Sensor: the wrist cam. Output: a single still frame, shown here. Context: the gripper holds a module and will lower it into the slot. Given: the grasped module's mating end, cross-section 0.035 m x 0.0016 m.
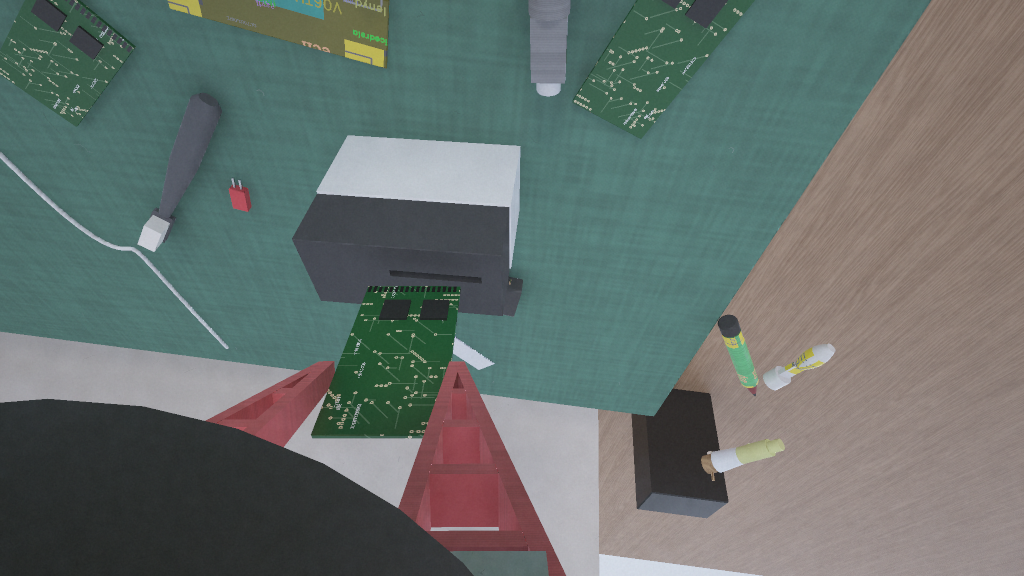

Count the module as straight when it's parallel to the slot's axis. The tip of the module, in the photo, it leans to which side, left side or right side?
left

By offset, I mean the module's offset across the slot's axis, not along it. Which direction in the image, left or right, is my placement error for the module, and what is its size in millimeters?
Left, 6 mm

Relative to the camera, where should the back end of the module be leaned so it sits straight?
Away from the camera

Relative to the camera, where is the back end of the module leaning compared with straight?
Toward the camera

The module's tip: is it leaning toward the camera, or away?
away
